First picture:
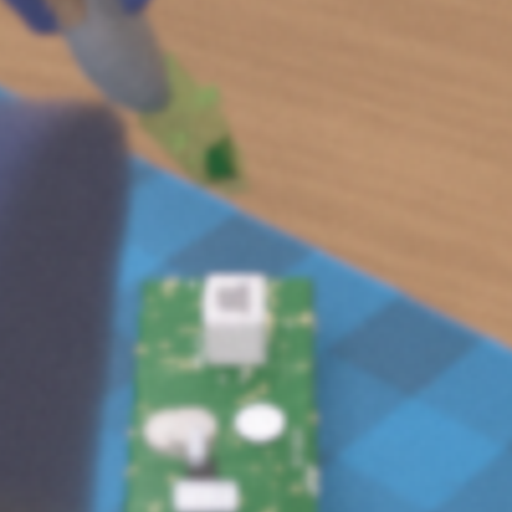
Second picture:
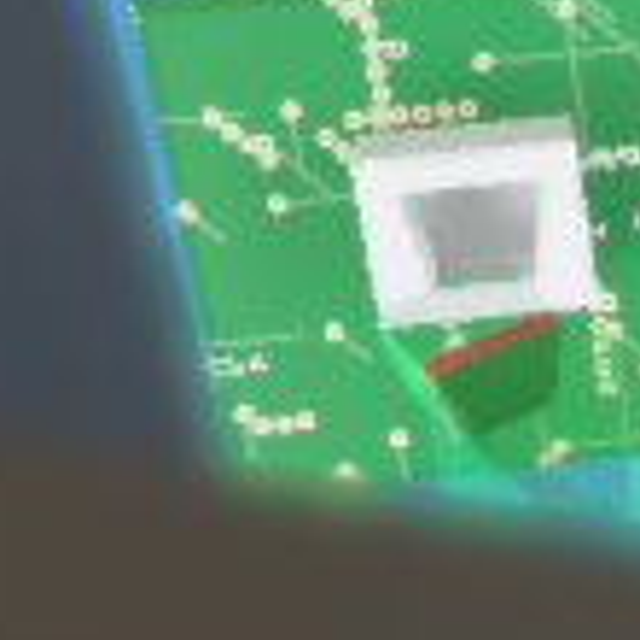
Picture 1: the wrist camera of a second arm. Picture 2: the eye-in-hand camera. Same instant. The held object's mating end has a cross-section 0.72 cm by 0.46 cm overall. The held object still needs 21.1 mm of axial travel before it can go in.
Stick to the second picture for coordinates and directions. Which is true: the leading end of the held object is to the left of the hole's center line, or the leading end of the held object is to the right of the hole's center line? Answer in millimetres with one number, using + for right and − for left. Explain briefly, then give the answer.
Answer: Leading end at (442, 323), hole at (477, 236)
Gap along the axis ≈ 21.1 mm
Pushed straight in, it lands at (447, 229)
Its miss has a component of 29.4 px left
Scale that way ≈ 18.38 px/mm
Offset = 29.4 / 18.38 = 1.6 mm
Final answer: -1.6

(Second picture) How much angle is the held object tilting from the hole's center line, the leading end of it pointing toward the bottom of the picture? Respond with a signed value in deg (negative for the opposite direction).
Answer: -20

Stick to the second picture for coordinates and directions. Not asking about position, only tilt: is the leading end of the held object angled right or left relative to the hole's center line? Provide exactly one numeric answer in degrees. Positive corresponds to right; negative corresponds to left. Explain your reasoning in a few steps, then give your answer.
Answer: Leading end at (442, 323)
10 mm back along its center line: (549, 433)
If it were straight, that would be at (440, 378)
The difference has a component of 101.7 px right
At about 22.15 px/mm, that's 101.7 / 22.15 = 4.6 mm
Its tail end leans asin(4.6 / 10) = 27° that way, so its leading end points left
Final answer: -27
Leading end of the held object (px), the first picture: (234, 177)
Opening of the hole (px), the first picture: (234, 297)
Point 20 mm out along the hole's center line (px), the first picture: (230, 189)
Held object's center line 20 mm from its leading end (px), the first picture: (177, 113)
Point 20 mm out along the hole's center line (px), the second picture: (477, 325)
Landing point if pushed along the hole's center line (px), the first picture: (237, 291)
